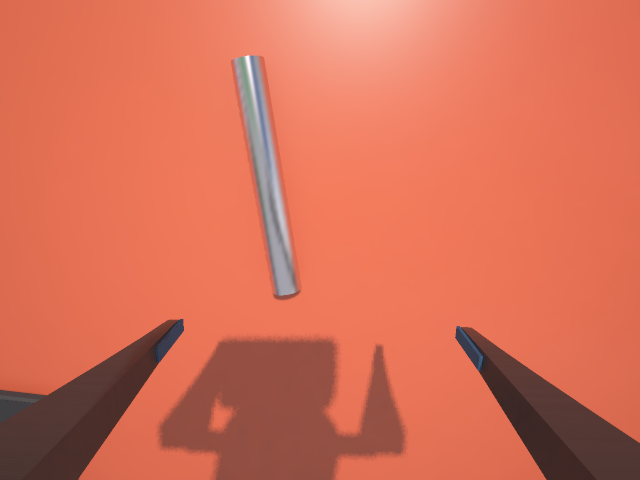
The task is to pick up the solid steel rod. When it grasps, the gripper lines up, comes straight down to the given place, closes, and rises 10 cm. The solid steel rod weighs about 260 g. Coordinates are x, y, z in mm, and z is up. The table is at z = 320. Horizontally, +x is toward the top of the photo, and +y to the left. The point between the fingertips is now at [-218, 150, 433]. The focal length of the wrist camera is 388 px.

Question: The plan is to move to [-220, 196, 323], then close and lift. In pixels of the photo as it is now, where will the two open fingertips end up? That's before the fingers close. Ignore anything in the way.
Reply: [173, 248] and [322, 251]

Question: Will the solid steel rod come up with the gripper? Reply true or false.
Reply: true

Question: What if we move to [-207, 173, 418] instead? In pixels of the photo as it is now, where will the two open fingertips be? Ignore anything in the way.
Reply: [136, 279] and [383, 285]

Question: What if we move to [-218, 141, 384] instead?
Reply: [240, 277] and [439, 282]

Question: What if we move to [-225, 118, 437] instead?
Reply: [278, 348] and [555, 355]

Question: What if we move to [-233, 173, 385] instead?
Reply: [175, 307] and [371, 312]

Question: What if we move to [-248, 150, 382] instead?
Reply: [225, 334] and [415, 339]

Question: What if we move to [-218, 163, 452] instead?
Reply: [118, 353] and [434, 361]

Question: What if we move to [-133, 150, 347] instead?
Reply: [230, 94] and [412, 99]

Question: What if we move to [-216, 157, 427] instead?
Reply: [170, 311] and [430, 318]
